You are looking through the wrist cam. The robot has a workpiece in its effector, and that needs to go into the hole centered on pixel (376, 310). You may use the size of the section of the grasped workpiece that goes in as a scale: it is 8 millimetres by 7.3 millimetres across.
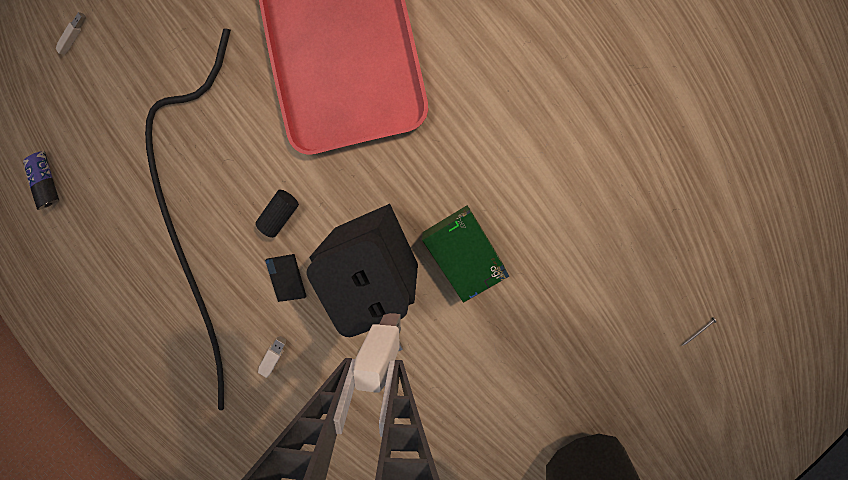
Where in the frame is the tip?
[392, 321]
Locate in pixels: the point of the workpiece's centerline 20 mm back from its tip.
[381, 347]
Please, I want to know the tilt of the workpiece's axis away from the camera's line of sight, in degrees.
34 deg
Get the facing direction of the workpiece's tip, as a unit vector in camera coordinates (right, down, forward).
[0.15, -0.34, 0.93]
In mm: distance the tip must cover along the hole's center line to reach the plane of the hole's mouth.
36.9 mm
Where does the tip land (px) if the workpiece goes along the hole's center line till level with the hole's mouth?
[398, 287]
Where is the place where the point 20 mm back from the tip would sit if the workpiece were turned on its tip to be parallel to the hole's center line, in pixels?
[387, 345]
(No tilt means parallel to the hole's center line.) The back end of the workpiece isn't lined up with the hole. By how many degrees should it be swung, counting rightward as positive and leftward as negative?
+6°
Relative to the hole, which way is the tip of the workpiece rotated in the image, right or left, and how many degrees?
Right, 6 degrees
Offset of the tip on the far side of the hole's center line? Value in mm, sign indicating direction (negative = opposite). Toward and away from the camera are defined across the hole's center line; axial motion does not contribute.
-16.2
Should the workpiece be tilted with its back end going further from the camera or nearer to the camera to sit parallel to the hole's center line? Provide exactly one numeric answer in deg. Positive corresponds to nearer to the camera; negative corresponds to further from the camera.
+5
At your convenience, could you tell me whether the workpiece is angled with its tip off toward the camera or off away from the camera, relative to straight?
Toward
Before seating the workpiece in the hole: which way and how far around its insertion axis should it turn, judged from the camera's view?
counterclockwise 23°
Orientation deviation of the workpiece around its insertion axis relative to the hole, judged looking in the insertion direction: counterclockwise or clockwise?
clockwise
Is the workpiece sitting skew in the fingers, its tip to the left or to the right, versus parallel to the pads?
Right
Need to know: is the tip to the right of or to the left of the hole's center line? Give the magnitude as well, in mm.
Right, 8.3 mm
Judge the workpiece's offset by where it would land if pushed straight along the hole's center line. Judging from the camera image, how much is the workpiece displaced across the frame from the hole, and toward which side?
8.3 mm toward the right
